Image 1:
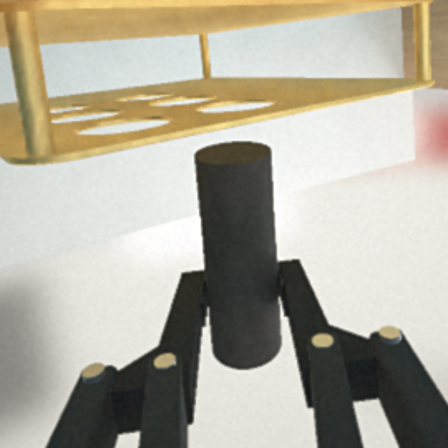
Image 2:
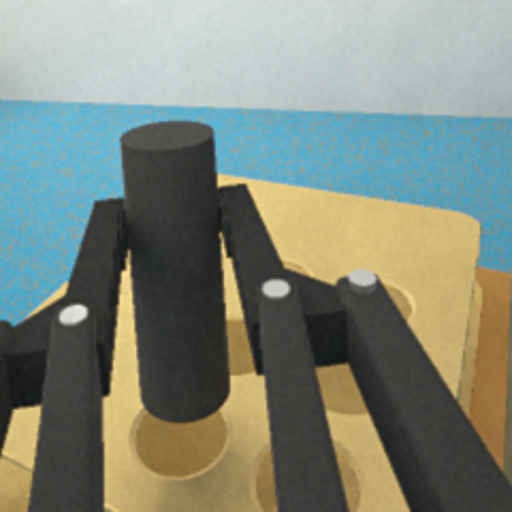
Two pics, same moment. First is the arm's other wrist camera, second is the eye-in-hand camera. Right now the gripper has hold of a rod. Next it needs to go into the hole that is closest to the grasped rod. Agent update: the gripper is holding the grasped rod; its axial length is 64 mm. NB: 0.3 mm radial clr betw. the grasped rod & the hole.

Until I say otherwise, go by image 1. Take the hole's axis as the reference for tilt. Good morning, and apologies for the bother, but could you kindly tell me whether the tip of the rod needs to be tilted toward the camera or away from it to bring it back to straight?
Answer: Away
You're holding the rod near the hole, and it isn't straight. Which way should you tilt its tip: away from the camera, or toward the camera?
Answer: away
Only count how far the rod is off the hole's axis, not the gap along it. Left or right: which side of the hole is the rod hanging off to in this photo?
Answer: left
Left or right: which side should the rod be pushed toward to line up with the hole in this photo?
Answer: right
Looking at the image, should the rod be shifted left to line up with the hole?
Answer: No
